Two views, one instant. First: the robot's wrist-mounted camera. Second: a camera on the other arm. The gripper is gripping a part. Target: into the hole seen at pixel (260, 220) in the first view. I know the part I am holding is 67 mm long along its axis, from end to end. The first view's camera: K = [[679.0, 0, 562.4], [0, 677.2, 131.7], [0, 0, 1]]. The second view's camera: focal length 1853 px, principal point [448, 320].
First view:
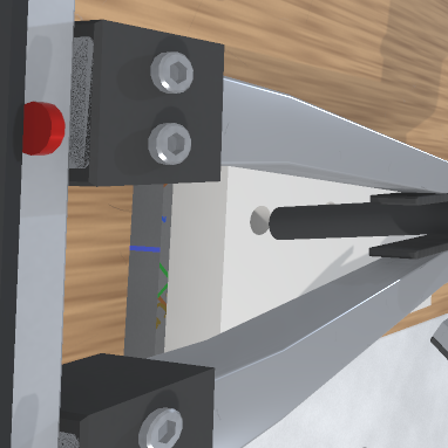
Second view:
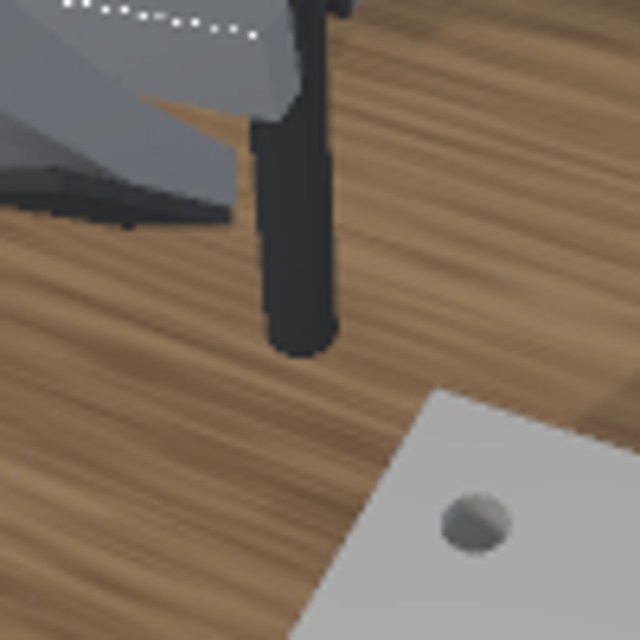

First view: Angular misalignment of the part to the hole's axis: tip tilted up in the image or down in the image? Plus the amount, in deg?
4.6° down

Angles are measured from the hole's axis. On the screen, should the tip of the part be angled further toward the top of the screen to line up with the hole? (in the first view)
Yes

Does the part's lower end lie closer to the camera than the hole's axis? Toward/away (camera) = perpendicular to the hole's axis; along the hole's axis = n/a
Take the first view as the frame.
Yes

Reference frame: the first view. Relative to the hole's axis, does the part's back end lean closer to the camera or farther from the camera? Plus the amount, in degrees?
1.8° farther
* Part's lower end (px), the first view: [279, 223]
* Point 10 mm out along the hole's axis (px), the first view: [288, 221]
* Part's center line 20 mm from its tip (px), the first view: [347, 220]
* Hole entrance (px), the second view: [475, 523]
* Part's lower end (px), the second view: [302, 332]
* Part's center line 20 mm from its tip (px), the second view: [294, 209]
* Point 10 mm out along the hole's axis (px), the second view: [472, 476]
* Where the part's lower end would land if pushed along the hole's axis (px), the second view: [323, 458]
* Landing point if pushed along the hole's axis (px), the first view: [202, 219]

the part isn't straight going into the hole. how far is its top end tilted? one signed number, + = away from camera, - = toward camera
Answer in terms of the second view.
+2.6°

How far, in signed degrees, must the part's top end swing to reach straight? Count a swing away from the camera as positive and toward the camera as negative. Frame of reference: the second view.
-2.6°
